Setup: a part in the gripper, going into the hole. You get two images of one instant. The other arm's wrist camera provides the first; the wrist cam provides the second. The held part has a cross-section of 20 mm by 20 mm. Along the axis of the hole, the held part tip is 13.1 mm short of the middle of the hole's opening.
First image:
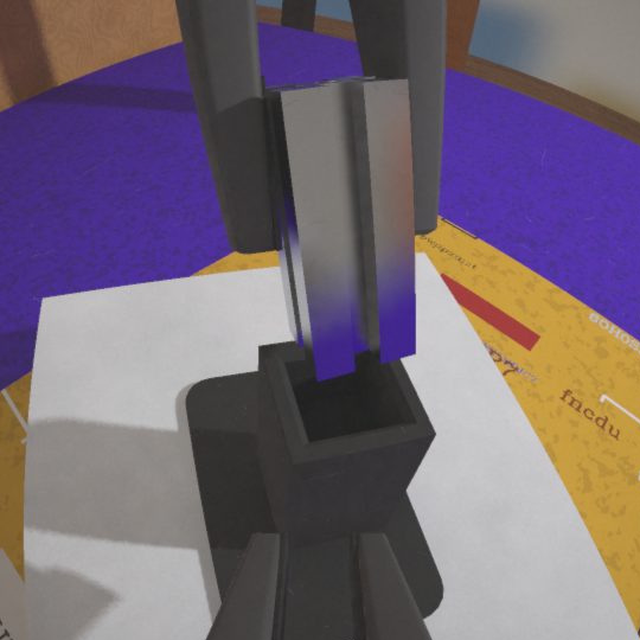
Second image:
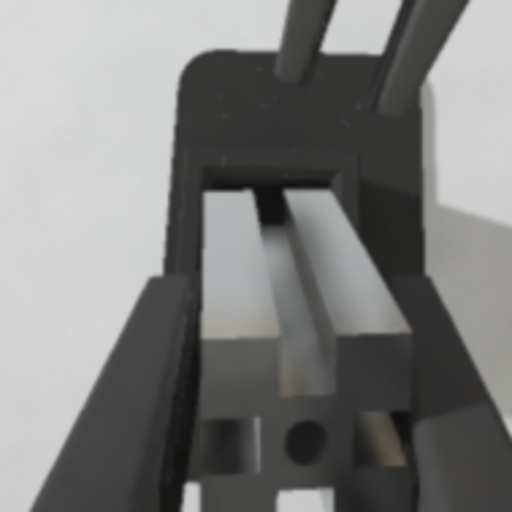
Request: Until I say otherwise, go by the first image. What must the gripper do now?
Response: Tilt the part's back end 14.0° right and 12.8° toward the camera, pivoting on its leading end. Shift the part 1.0 mm right and 1.6 mm toward the camera. Then push it straight in.
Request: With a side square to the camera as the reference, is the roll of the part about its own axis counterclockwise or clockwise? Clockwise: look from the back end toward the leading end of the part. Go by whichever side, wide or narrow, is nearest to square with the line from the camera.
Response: Counterclockwise
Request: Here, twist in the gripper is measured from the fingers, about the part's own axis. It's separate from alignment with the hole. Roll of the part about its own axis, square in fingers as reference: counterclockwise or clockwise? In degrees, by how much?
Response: Clockwise, 0.9°
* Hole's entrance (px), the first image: [344, 387]
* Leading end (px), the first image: [349, 341]
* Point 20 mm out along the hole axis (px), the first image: [358, 324]
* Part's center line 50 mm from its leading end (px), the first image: [325, 86]
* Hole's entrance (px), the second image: [269, 241]
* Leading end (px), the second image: [267, 254]
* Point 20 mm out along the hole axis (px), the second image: [265, 242]
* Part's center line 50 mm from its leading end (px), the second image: [305, 438]
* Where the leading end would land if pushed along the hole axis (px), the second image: [269, 252]
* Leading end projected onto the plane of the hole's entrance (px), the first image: [341, 381]
